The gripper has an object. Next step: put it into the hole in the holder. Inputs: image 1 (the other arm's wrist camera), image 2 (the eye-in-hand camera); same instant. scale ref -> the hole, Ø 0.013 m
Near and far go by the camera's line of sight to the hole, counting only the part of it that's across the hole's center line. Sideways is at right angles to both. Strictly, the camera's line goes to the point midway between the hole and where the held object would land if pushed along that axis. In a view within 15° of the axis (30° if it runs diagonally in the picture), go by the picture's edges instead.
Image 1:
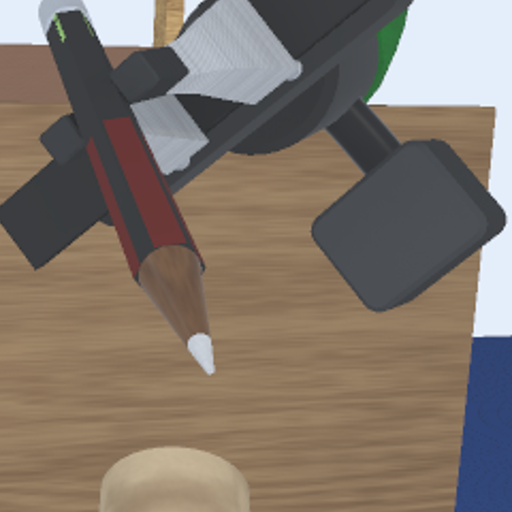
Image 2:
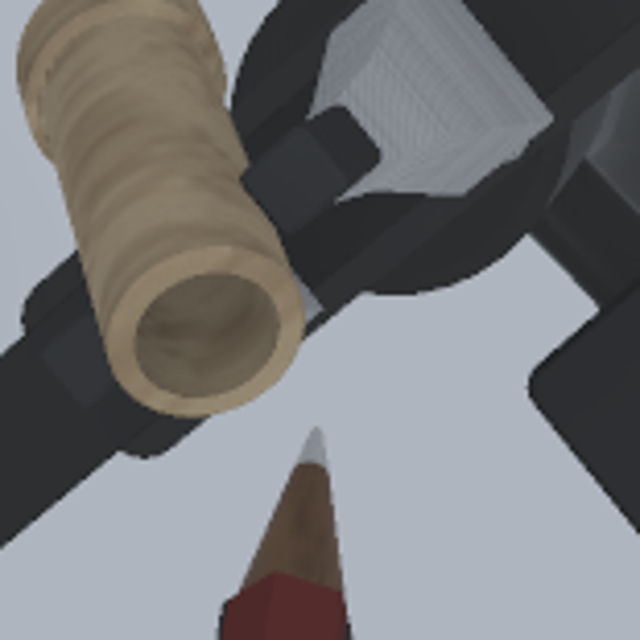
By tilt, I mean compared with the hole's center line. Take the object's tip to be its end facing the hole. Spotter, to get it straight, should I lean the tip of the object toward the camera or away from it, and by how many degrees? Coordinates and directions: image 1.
Away from the camera, 12.0°

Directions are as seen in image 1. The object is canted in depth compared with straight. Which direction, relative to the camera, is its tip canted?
Toward the camera

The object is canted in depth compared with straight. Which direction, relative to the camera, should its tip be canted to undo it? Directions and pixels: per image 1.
Away from the camera

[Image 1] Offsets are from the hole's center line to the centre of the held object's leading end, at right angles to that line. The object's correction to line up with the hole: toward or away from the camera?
Away

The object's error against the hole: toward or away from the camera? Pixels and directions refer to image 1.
Toward

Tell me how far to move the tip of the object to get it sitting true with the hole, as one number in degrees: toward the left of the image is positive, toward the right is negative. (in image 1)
12.8°

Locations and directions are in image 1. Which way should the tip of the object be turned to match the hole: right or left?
Left

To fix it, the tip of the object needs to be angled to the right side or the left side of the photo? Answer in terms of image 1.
It needs to be angled to the left side.

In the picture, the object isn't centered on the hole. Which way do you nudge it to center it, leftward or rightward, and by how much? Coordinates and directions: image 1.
Leftward, 4.4 mm

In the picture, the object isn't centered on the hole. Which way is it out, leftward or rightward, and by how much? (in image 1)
Rightward, 4.4 mm
